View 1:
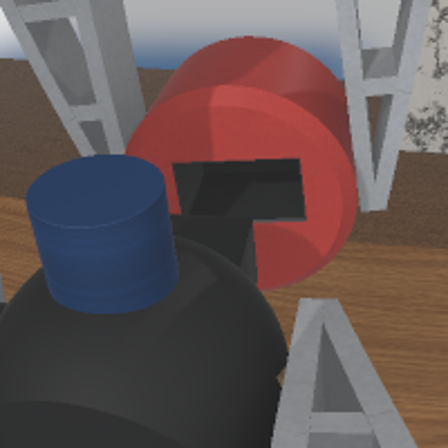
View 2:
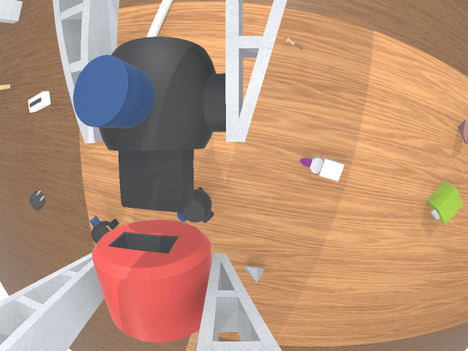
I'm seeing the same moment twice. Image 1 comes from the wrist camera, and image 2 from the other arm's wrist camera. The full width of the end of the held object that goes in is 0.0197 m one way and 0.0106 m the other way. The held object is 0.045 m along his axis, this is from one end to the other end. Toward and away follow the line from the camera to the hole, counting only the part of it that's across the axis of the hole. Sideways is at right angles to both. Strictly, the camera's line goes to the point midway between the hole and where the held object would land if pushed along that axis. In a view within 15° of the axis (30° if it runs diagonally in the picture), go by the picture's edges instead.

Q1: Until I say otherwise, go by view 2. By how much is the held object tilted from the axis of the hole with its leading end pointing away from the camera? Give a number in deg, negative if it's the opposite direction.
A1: 0

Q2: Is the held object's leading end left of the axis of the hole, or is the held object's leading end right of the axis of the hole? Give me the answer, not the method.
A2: Right

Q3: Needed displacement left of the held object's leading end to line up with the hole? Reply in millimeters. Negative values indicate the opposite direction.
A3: 5.9
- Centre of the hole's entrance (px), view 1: x=239, y=192
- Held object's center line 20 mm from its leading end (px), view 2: x=156, y=137
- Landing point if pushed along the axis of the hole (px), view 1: x=205, y=201
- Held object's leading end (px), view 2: x=158, y=205
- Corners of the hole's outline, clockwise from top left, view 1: x=174, y=164, x=297, y=159, x=304, y=219, x=185, y=222
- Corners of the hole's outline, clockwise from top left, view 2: x=109, y=245, x=124, y=232, x=177, y=236, x=167, y=252
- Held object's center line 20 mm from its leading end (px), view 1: x=157, y=332
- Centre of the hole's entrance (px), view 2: x=143, y=241
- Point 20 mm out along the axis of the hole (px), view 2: x=136, y=179
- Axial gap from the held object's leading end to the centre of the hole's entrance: 12.0 mm
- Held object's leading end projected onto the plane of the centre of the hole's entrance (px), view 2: x=161, y=241
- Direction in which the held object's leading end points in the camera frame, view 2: [-0.02, 0.99, 0.16]

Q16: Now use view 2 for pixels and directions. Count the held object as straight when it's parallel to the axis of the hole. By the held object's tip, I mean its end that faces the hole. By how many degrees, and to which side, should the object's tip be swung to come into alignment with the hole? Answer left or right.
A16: 2 degrees, right

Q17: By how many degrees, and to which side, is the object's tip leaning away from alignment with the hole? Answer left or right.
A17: 2 degrees, left
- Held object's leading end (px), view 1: x=191, y=242
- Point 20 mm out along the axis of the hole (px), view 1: x=218, y=265

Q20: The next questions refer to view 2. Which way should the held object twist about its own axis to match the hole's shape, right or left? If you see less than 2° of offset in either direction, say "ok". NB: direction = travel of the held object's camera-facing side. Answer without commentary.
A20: Right

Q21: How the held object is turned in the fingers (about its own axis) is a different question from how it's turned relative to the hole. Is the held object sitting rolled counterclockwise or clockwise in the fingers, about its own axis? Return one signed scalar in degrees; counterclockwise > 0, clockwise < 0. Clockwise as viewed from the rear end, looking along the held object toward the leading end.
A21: 0

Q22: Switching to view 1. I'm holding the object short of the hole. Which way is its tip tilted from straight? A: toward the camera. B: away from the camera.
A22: A

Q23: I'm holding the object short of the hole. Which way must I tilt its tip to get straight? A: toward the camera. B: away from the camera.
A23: B

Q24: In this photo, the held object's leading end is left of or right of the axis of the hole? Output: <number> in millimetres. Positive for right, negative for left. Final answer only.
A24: -4.7
